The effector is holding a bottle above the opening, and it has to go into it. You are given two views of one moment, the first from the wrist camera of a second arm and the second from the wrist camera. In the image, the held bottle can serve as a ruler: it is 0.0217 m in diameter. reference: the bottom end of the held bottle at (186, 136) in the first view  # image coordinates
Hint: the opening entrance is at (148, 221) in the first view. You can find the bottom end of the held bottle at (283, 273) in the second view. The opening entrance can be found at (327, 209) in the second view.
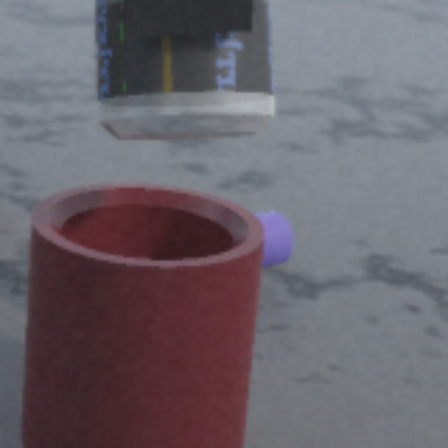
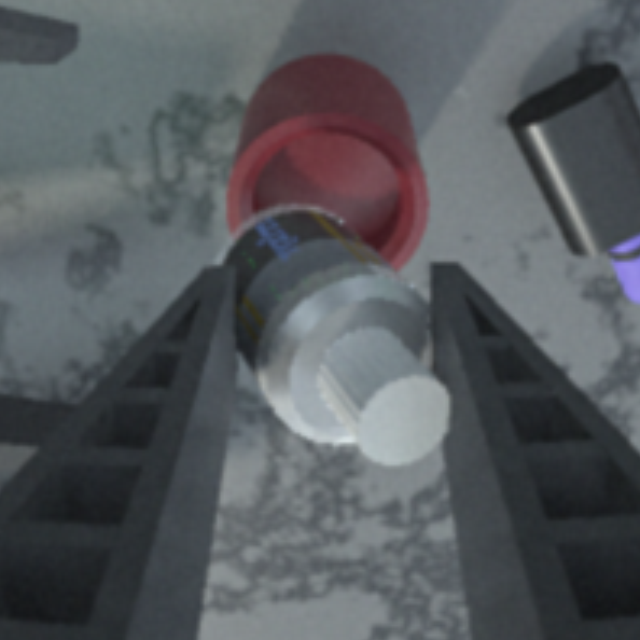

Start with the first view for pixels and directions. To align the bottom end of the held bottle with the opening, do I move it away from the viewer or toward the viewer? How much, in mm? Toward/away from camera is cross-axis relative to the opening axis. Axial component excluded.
5.9 mm away

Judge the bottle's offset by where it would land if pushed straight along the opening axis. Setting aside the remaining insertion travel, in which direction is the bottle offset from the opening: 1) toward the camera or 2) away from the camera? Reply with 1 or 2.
1

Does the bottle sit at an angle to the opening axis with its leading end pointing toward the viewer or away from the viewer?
Toward

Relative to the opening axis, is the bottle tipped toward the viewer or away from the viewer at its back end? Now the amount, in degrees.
19° away

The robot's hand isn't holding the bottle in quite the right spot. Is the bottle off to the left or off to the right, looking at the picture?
It's off to the right.

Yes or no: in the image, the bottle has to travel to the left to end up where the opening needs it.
Yes
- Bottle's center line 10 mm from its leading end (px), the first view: (184, 55)
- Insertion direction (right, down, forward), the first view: [-0.07, 0.96, 0.27]
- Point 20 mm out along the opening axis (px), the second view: (327, 272)
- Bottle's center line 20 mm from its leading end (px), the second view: (332, 334)
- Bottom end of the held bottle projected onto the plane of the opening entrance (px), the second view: (286, 231)
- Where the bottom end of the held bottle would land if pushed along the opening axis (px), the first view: (178, 240)
